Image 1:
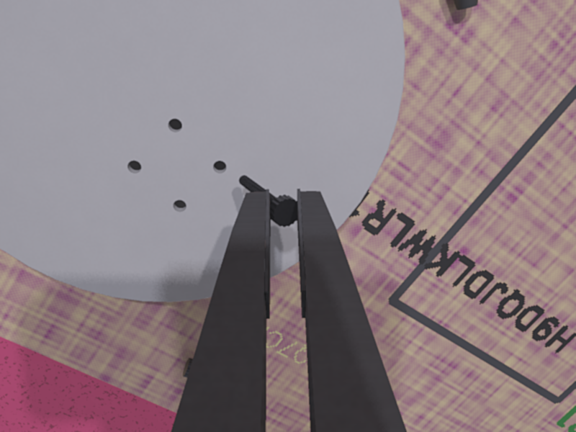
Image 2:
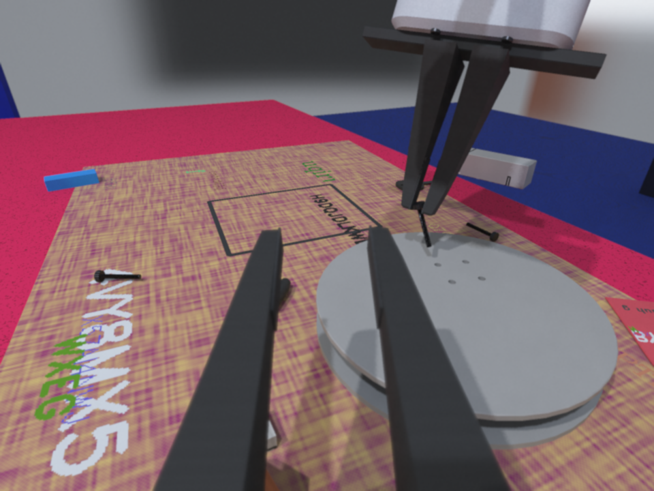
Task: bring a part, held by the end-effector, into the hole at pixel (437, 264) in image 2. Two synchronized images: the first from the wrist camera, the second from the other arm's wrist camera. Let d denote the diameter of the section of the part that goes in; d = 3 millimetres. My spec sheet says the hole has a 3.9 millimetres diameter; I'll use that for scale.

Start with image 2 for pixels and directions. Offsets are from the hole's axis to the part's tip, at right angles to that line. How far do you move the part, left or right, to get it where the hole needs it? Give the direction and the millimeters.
6.2 mm right
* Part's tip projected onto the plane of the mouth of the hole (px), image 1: [242, 169]
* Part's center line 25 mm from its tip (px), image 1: [285, 211]
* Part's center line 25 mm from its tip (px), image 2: [418, 204]
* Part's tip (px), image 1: [243, 179]
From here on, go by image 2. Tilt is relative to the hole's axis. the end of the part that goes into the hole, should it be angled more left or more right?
left
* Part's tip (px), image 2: [429, 246]
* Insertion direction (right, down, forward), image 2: [-0.01, 0.87, 0.49]
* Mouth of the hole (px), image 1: [219, 167]
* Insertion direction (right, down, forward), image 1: [-0.10, -0.39, 0.92]
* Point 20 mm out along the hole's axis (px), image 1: [217, 190]
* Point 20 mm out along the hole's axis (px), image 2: [443, 233]
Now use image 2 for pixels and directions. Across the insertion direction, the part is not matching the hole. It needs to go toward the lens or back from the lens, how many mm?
Toward the lens, 2.6 mm.
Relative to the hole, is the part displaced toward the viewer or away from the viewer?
Away from the viewer
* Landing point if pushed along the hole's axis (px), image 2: [427, 260]
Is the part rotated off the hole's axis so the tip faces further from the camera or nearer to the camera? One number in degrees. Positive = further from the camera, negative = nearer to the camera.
-6
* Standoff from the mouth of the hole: 9.3 mm
